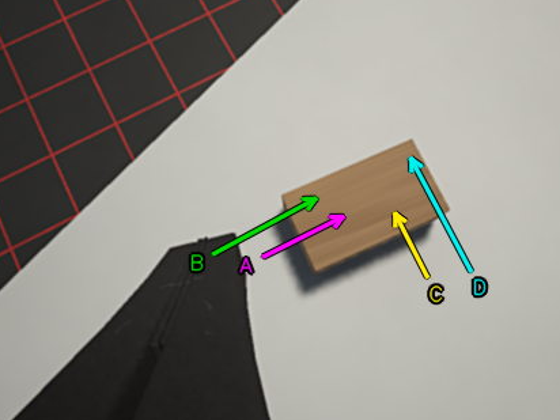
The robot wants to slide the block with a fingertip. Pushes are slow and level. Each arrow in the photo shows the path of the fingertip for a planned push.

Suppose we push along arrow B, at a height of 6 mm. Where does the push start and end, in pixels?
From (213, 253) to (315, 198)

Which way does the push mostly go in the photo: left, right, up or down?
right

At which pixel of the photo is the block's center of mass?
(361, 208)

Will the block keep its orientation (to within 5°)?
No.
